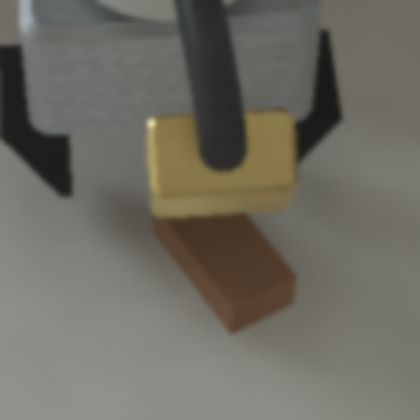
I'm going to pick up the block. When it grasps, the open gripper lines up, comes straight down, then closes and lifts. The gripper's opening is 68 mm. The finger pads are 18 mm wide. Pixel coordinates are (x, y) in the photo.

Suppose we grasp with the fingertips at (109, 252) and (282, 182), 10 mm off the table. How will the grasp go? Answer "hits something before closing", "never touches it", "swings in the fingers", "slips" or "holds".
holds
